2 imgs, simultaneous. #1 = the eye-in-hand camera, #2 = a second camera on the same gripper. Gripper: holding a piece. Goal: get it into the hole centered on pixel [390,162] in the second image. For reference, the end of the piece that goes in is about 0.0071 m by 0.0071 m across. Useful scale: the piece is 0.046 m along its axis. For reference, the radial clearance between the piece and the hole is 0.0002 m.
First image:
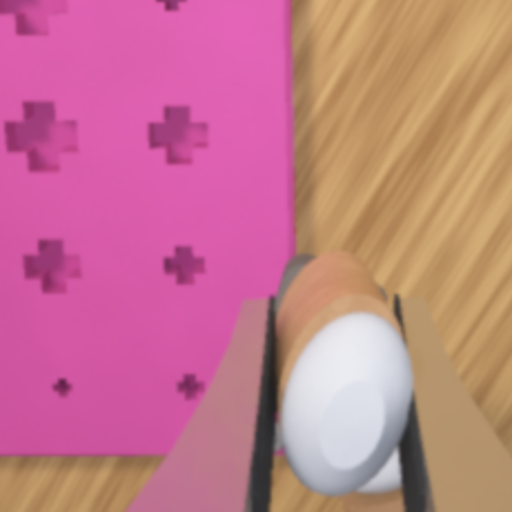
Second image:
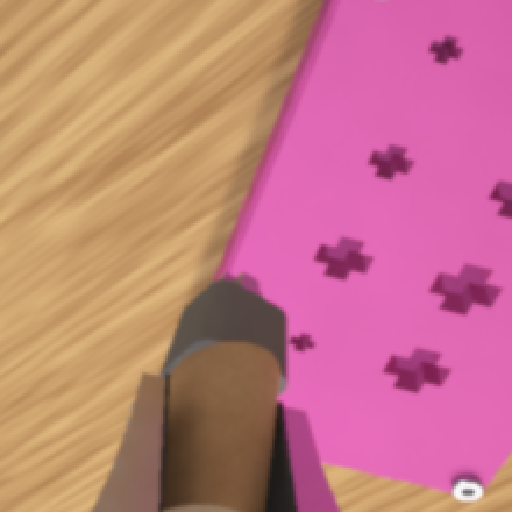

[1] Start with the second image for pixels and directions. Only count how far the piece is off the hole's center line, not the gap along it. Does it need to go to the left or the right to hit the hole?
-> right
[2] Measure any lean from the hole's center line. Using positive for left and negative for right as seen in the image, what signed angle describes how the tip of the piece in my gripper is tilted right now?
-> -7°
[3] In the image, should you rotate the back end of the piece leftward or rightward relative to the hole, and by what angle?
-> Rightward, 7°
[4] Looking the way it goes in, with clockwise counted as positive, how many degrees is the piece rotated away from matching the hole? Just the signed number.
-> +17
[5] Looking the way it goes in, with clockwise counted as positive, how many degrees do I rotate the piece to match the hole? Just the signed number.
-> -17
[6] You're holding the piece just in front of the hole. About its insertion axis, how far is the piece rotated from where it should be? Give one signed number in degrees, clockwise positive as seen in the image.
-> +17°
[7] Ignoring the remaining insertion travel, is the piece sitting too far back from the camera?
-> No.
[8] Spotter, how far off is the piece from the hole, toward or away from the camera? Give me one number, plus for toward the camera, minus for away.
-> +3 mm
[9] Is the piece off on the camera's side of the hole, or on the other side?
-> the camera's side
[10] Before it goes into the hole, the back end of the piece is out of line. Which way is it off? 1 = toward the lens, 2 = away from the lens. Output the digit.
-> 2
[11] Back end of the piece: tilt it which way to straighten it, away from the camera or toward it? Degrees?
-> Toward the camera, 4°
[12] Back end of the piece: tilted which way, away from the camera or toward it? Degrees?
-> Away from the camera, 4°
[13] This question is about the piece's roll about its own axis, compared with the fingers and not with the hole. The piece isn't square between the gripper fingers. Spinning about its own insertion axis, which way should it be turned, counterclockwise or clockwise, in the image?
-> counterclockwise
